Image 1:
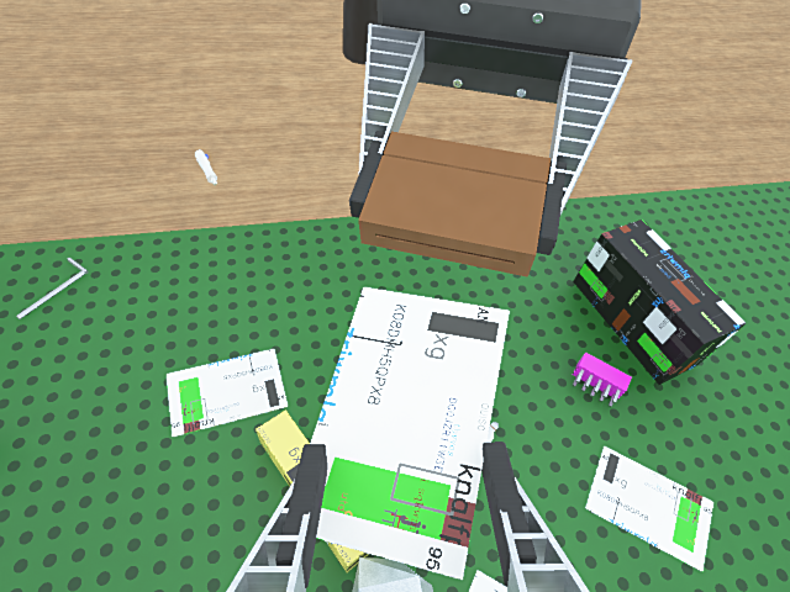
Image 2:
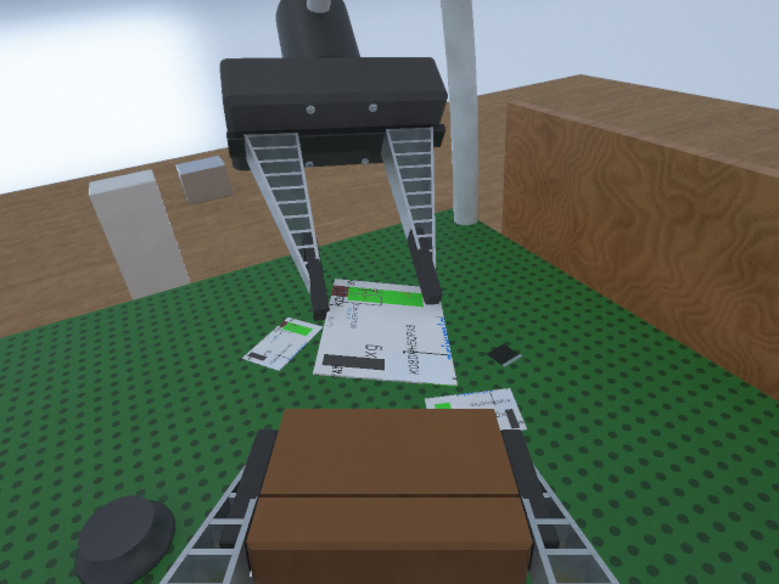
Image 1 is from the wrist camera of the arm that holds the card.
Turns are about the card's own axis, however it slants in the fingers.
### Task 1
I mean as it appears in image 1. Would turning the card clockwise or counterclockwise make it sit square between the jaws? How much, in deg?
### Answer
Clockwise, 6°
